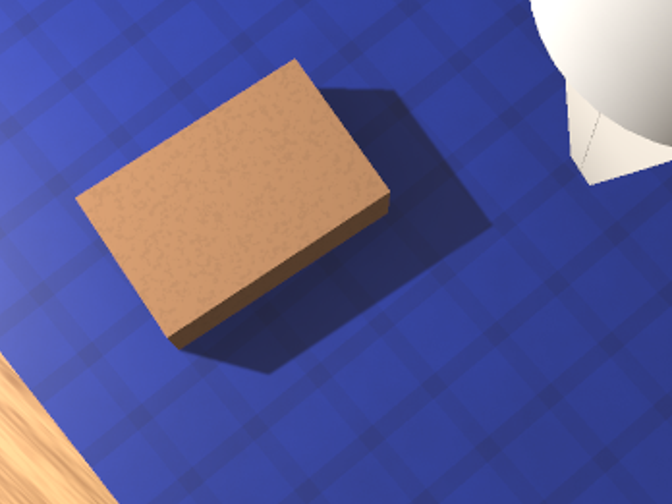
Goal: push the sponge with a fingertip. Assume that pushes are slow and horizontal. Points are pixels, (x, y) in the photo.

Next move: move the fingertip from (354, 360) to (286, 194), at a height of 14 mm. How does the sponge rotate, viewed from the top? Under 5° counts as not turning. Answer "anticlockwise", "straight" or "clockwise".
anticlockwise
